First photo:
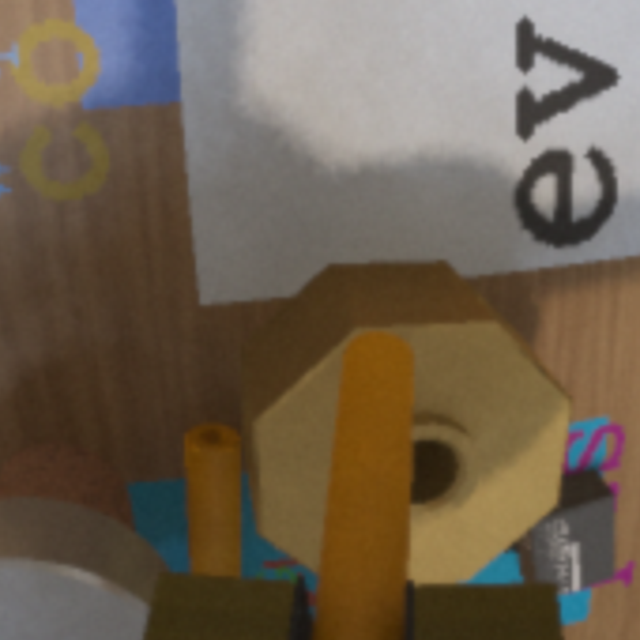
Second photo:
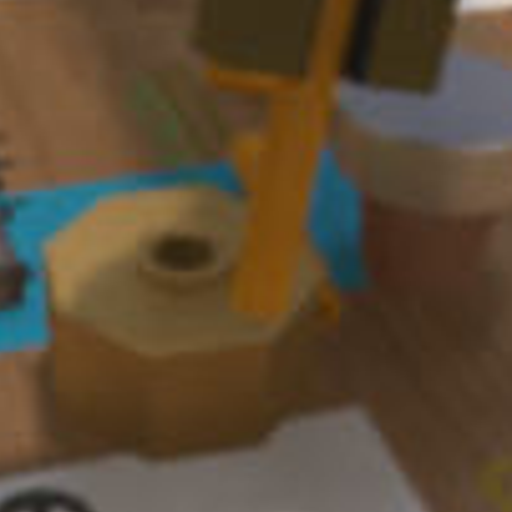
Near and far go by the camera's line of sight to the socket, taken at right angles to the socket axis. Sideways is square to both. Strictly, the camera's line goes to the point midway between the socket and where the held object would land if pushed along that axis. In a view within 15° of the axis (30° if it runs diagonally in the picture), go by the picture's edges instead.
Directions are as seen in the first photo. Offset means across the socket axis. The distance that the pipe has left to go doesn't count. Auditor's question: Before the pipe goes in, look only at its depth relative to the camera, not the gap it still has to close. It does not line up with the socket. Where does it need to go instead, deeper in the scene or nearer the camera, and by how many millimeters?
Deeper in the scene, 23.5 mm

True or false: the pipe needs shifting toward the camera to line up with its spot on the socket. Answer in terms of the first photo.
False

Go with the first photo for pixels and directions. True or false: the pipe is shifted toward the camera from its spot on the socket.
True

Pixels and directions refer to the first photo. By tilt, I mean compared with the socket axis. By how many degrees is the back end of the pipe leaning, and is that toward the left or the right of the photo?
19.0°, toward the left.

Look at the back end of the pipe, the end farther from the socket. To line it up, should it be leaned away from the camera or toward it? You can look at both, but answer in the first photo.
Toward it
